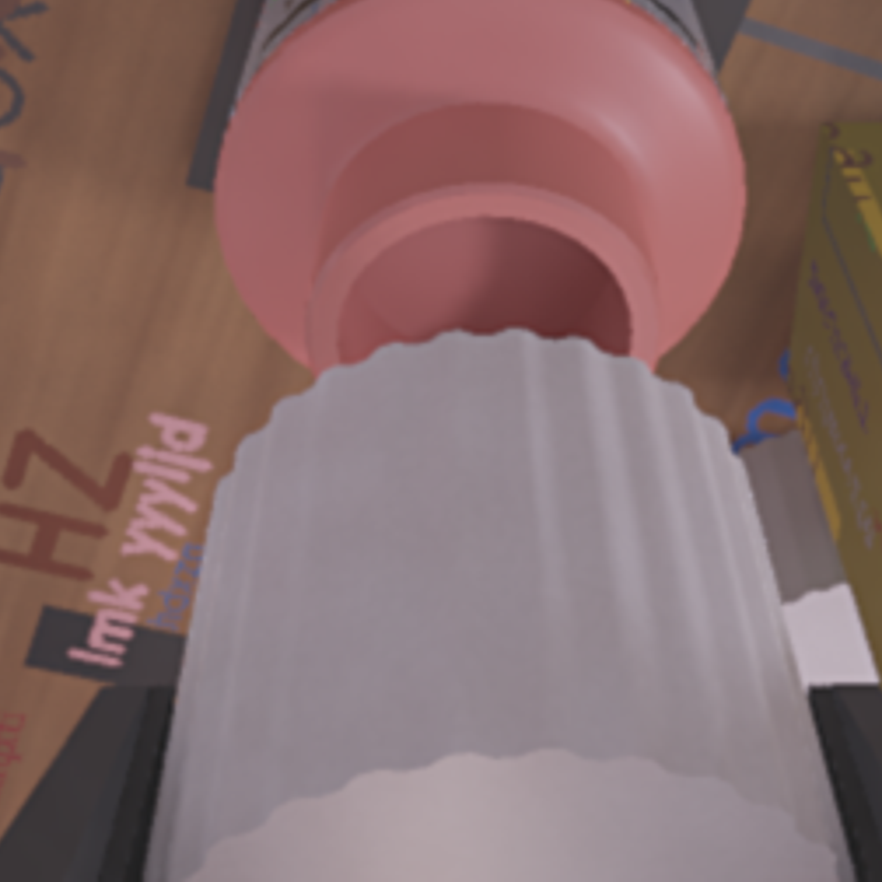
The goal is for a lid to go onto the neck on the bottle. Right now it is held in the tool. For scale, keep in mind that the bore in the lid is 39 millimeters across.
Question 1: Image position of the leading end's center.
[484, 542]

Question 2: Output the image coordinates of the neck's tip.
[485, 339]

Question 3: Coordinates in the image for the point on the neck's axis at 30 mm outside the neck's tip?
[490, 581]

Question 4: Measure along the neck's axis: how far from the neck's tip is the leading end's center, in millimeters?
32 mm

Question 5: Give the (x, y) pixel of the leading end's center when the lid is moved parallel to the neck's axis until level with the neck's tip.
[479, 289]

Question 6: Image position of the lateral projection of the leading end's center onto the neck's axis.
[491, 599]

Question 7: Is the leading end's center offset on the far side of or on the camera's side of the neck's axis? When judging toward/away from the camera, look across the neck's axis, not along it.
camera's side

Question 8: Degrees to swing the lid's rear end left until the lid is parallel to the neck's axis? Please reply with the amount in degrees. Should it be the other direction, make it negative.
1

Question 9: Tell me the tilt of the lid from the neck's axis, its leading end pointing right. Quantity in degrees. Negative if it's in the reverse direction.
-1

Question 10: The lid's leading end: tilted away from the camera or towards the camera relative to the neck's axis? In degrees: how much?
1° towards
